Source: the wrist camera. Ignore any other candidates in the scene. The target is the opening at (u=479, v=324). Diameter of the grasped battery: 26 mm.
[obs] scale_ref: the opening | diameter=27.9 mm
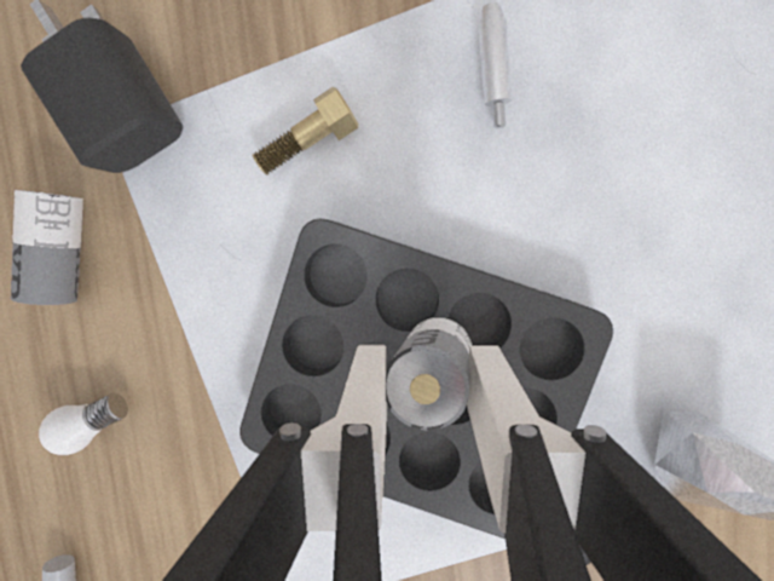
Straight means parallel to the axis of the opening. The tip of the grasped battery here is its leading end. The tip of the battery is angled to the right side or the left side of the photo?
It is angled to the right side.

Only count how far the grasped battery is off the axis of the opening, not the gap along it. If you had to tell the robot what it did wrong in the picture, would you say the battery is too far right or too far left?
I'd say it's too far left.

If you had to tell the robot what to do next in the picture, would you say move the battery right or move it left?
I'd say move it right.

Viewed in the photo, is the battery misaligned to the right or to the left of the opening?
Left

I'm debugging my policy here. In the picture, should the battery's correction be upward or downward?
Upward
